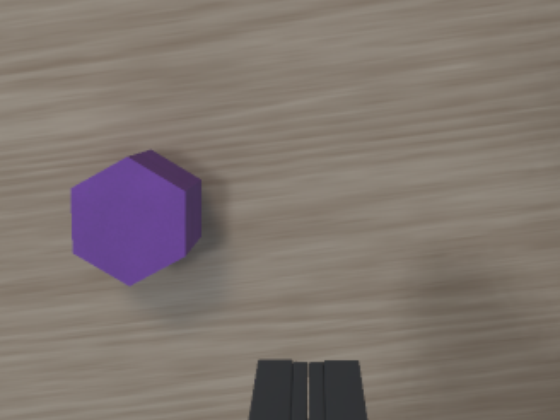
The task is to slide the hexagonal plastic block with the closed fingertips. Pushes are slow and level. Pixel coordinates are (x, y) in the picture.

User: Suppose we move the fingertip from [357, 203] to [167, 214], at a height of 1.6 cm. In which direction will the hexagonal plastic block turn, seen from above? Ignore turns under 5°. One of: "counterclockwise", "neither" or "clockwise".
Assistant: neither
